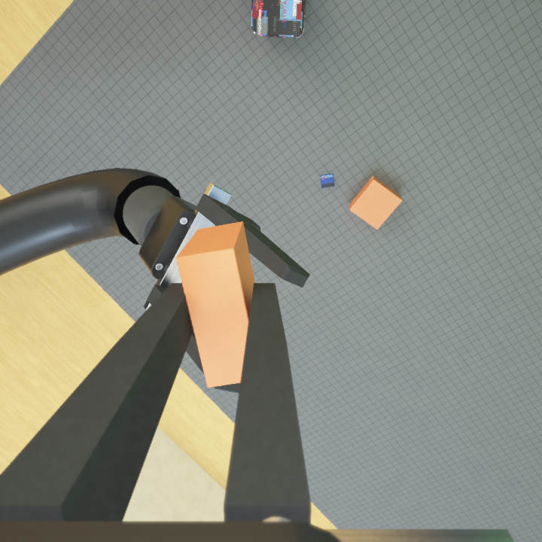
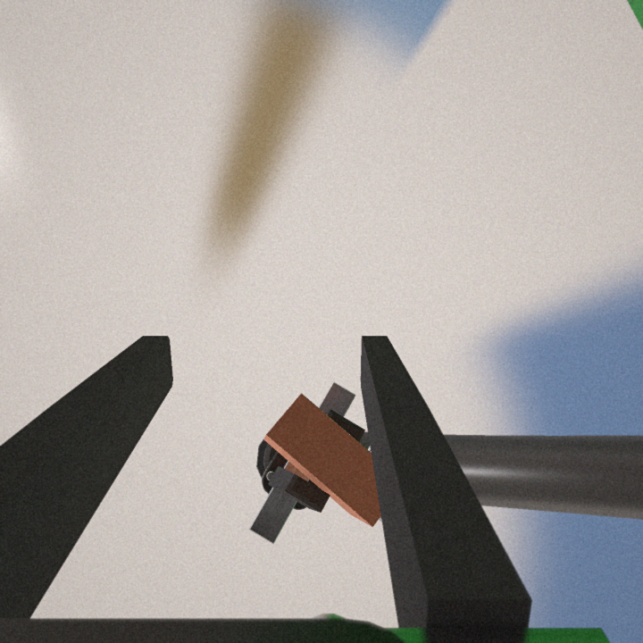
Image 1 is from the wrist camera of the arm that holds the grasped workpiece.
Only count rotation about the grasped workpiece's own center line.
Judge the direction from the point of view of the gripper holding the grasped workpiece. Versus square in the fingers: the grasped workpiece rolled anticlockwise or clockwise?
anticlockwise

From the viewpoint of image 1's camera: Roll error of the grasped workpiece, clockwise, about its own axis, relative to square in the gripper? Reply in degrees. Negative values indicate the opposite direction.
-10

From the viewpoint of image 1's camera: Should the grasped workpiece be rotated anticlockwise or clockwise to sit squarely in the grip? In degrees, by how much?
10° clockwise
